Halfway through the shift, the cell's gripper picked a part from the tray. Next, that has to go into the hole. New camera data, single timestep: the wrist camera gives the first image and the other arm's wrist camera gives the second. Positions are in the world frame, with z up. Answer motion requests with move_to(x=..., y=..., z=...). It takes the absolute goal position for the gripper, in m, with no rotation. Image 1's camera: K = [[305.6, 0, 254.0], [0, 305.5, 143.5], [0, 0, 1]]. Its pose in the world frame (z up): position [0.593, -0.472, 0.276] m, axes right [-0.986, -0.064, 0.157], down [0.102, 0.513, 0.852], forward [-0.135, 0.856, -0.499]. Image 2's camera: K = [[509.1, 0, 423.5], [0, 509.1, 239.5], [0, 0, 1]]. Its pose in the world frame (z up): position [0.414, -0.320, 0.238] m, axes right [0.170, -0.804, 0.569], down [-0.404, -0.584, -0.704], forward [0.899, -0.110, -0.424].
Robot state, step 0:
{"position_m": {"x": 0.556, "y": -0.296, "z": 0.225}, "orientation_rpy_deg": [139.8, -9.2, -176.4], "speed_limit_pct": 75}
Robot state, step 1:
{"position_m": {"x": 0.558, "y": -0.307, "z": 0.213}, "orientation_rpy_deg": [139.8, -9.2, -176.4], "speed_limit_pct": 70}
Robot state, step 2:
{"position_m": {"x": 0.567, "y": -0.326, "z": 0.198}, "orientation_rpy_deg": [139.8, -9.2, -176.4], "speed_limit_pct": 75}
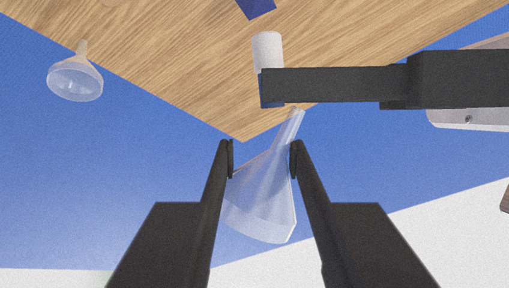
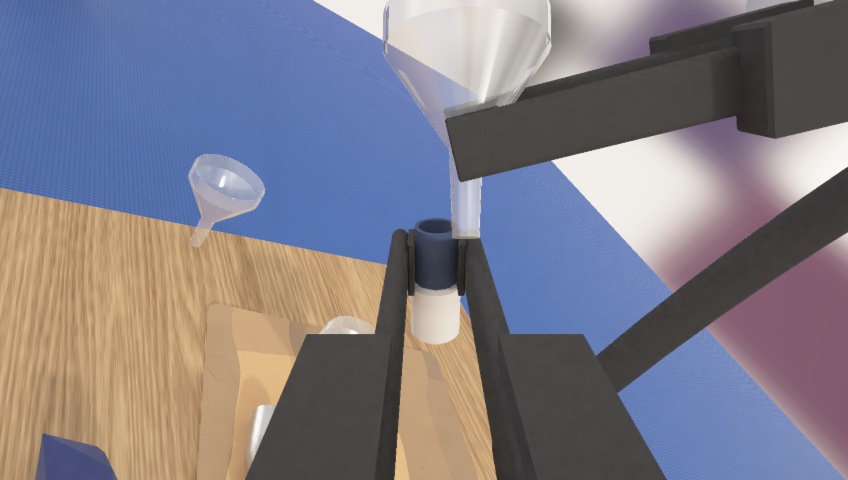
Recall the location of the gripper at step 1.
{"x": 0.558, "y": -0.307, "z": 0.213}

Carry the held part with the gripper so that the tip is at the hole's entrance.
move_to(x=0.579, y=-0.319, z=0.191)

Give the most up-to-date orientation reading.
[139.8, -9.2, -176.4]
